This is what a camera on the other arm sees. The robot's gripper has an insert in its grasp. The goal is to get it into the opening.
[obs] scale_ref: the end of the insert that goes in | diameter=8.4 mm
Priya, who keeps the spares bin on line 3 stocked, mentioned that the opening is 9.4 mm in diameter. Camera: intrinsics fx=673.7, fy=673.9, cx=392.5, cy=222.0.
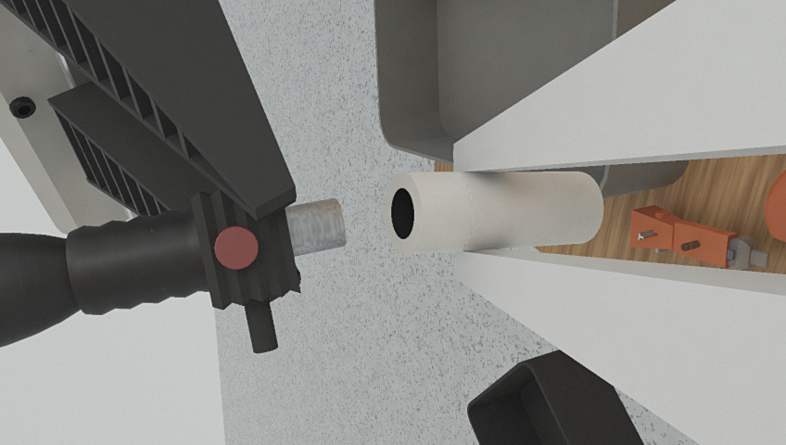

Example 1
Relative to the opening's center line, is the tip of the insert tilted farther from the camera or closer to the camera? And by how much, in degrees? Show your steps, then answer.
If it were straight, the insert would be seen about 68° from end-on
It's seen about 81° from end-on
Its back end leans 81 - 68 = 13° farther from the camera, so its tip points closer to the camera
=> Closer, 13°
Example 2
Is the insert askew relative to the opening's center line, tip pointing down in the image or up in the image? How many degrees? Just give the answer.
Up, 9°
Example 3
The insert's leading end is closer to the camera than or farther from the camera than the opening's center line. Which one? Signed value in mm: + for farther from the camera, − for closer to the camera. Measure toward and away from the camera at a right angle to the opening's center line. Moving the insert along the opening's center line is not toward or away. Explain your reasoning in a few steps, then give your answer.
Tip at (340, 221), opening at (402, 213)
Gap along the axis ≈ 13.5 mm
Pushed straight in, it lands at (411, 219)
Its miss has a component of 8.7 px closer to the camera
Scale that way ≈ 2.55 px/mm
Offset = 8.7 / 2.55 = 3.4 mm
=> -3.4
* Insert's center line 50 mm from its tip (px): (20, 284)
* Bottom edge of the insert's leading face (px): (344, 245)
